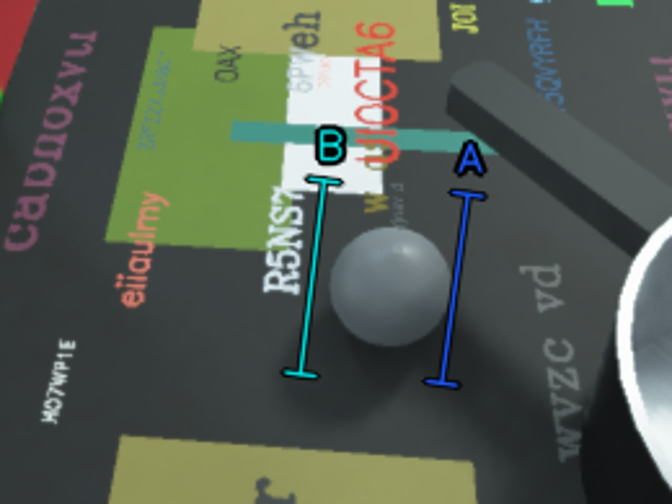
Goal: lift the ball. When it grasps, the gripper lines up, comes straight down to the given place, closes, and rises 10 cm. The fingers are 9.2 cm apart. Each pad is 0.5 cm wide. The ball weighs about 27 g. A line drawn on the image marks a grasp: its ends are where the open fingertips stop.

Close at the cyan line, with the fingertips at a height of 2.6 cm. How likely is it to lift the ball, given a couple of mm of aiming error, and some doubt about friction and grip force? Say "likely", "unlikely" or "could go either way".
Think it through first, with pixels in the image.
Open fingertips: (300, 374) and (324, 180)
Way in: clear.
Between the pads: nothing. They close 0.5 cm to the side of it.
Answer: unlikely
